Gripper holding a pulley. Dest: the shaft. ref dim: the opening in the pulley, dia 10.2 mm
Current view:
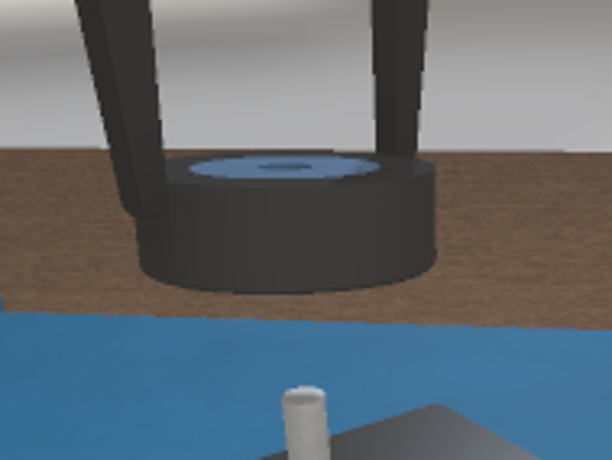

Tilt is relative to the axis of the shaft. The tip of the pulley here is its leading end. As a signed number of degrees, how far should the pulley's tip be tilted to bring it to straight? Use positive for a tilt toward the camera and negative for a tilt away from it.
-5.8°
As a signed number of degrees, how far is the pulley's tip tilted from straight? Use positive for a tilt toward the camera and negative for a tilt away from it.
+5.8°
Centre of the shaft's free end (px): (303, 395)
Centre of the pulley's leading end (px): (290, 263)
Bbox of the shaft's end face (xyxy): [281, 387, 324, 404]
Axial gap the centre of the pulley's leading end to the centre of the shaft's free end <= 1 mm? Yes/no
No
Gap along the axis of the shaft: 25.8 mm
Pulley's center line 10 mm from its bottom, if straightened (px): (285, 210)
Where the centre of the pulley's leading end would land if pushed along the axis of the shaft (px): (303, 388)
